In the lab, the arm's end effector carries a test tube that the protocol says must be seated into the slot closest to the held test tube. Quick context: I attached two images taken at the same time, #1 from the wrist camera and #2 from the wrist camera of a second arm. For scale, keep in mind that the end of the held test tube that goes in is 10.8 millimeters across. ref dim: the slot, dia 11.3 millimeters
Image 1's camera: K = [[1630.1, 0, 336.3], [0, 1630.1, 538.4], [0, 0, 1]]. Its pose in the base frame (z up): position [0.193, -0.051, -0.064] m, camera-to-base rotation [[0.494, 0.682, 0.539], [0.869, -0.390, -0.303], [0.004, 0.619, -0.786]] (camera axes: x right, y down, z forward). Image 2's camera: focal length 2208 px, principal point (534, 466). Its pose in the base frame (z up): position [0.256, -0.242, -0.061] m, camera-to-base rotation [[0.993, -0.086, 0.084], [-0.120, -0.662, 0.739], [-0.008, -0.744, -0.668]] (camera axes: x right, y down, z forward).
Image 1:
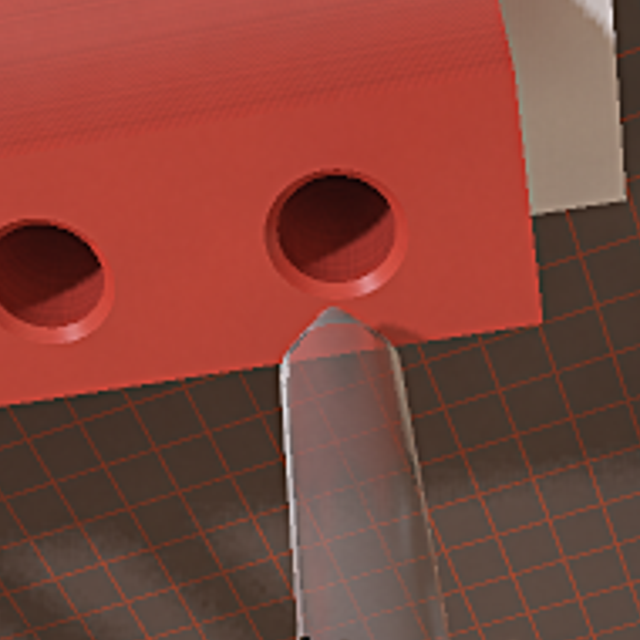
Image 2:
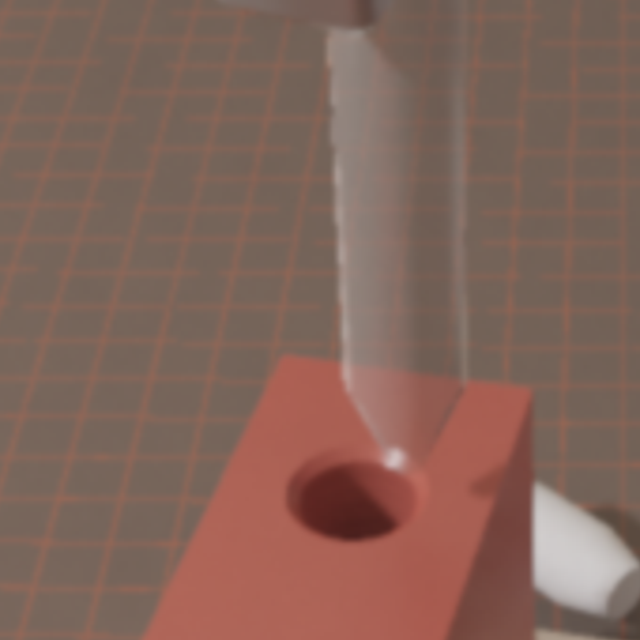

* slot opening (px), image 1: (336, 235)
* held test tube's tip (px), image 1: (333, 319)
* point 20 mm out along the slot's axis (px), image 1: (337, 347)
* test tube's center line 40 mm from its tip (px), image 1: (368, 594)
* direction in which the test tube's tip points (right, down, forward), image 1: [-0.07, -0.62, 0.78]
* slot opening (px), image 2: (357, 492)
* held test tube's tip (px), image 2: (408, 465)
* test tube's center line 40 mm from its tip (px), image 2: (398, 79)
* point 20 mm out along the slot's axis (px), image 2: (343, 325)
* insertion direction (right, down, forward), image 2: [0.01, 0.74, 0.67]
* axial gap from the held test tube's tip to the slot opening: 5.5 mm
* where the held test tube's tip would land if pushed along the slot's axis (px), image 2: (411, 509)
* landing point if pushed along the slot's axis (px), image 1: (333, 289)
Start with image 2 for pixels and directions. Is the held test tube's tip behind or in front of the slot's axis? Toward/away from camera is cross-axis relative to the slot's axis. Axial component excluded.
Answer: in front
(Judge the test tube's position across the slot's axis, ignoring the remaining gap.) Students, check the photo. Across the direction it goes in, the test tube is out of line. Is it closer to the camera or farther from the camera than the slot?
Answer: Closer
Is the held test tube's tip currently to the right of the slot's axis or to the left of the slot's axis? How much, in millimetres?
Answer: right, 4.9 mm
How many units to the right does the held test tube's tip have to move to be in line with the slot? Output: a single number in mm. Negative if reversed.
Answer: -4.9
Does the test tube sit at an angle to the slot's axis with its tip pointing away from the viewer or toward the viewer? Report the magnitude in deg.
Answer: toward, 3°
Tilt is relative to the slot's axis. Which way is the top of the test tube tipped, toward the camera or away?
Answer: away
